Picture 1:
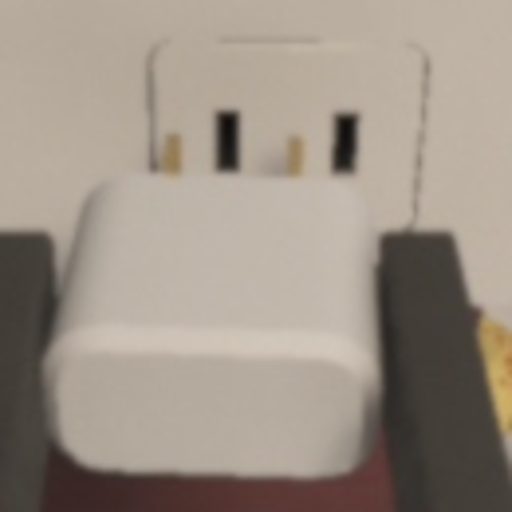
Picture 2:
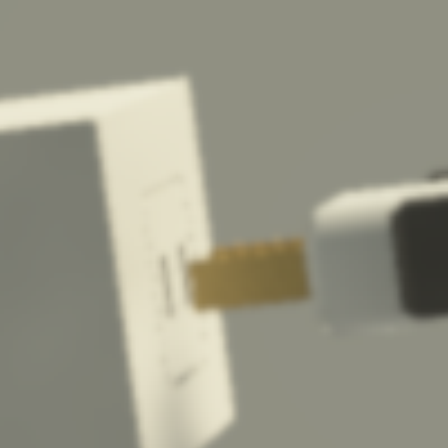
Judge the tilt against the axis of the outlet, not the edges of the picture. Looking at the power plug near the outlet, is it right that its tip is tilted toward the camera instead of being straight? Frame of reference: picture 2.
No
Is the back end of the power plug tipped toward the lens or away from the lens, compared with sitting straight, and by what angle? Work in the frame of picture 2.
Toward the lens, 2°
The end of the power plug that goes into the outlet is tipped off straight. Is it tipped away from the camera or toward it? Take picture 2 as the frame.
away
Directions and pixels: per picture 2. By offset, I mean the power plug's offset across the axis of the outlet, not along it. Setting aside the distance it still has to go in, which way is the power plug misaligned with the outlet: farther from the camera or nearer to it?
Nearer
